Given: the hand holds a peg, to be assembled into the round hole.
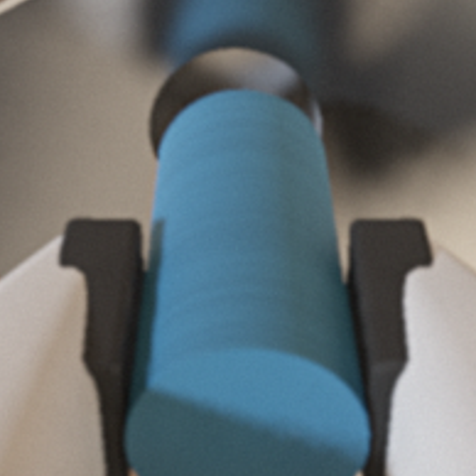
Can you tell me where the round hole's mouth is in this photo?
(234, 129)
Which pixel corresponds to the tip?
(242, 166)
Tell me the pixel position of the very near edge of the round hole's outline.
(235, 49)
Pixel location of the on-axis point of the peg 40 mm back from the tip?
(247, 427)
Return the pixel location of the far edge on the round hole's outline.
(233, 204)
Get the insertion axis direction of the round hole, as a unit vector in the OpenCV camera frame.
[0.00, -0.44, 0.90]
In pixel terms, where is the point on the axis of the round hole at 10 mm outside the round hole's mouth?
(233, 172)
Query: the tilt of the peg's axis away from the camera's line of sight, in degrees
27°
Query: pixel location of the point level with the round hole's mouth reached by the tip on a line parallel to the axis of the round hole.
(242, 129)
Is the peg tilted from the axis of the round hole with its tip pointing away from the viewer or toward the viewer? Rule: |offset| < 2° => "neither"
neither
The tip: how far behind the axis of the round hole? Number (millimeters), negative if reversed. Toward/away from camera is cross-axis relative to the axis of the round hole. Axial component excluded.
-0.1
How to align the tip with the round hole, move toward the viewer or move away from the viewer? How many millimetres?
Away, 0.1 mm
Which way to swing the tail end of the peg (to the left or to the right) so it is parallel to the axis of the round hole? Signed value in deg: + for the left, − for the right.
1
